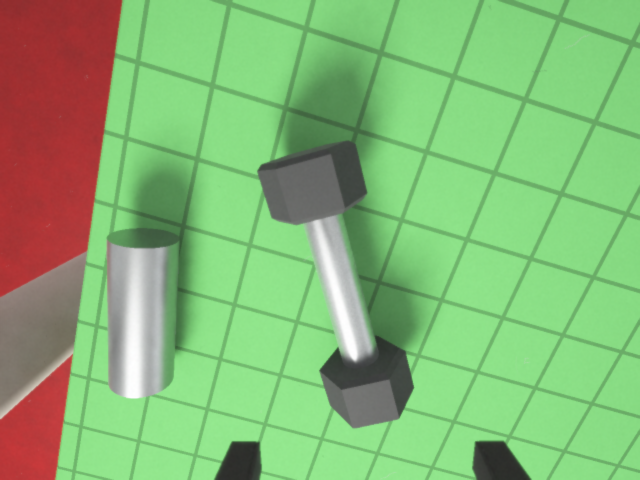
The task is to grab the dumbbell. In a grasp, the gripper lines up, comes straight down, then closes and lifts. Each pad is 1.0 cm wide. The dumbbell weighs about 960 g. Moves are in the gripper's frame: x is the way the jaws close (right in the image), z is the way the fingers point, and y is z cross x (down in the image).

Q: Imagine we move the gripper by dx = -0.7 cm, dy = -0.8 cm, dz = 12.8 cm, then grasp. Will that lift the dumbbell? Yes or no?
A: No

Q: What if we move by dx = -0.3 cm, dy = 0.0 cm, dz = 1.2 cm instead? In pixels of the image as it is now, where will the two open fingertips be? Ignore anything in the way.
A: (257, 425) and (450, 425)

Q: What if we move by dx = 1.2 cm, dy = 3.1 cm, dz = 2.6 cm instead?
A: (307, 465) and (473, 464)

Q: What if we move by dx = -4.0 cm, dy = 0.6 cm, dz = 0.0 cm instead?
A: (133, 469) and (339, 469)

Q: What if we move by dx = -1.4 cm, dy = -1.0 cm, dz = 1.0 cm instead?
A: (220, 405) and (420, 404)
